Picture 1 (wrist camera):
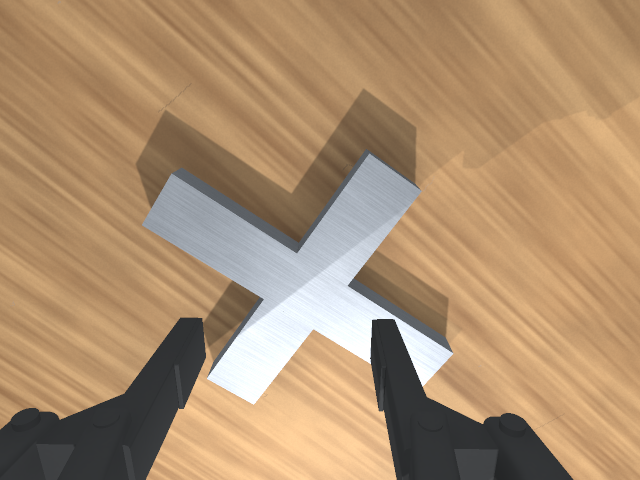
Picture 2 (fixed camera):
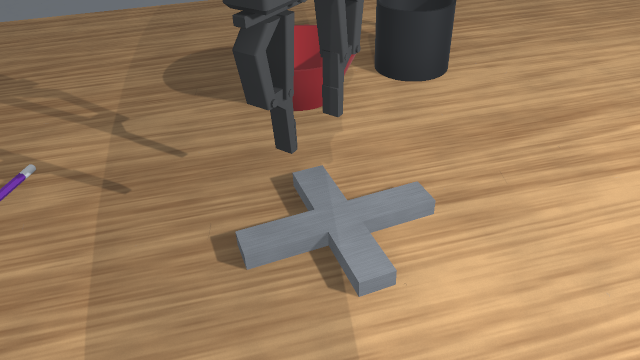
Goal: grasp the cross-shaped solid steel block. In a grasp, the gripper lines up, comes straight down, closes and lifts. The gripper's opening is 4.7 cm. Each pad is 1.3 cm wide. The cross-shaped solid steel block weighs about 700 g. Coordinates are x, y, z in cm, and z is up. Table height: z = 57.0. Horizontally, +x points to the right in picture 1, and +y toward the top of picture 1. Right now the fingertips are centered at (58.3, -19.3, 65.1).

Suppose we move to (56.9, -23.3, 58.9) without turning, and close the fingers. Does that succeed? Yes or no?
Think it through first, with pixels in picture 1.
Open fingertips: (216, 339) and (322, 340)
Their height above the table: 1.9 cm
Way in: clear.
Between the pads: nothing. They close 0.6 cm short of it.
Answer: No

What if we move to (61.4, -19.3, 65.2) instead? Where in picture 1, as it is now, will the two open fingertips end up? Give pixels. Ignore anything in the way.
(315, 340) and (483, 341)

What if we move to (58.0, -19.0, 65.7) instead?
(188, 338) and (363, 340)

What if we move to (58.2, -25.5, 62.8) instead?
(231, 446) and (356, 448)
